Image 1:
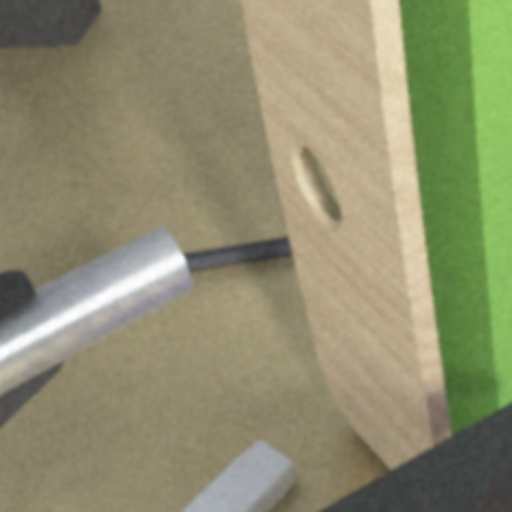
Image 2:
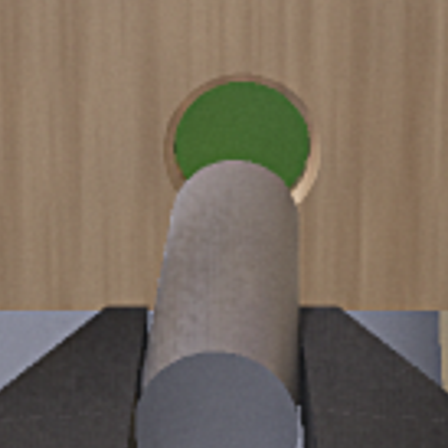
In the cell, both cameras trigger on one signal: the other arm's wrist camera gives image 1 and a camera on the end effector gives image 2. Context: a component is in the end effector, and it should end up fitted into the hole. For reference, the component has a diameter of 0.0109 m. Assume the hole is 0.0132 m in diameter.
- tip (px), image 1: [175, 259]
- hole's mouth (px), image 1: [316, 187]
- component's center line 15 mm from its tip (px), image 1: [88, 304]
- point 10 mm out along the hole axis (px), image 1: [262, 215]
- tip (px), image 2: [235, 222]
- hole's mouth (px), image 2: [242, 150]
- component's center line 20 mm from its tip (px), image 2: [228, 299]
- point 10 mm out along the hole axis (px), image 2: [243, 177]
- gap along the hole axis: 25.4 mm
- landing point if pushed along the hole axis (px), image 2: [233, 148]
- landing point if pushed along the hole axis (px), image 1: [316, 183]
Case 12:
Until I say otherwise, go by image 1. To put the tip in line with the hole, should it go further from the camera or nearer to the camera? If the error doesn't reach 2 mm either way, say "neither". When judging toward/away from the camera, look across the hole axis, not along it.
neither
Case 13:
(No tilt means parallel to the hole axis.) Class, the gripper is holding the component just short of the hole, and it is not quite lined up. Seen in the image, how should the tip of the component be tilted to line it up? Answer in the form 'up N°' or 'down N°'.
up 2°
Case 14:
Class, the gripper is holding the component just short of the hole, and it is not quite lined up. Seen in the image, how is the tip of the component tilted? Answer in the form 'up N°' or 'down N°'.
down 2°
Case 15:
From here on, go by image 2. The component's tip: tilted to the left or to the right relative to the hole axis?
right
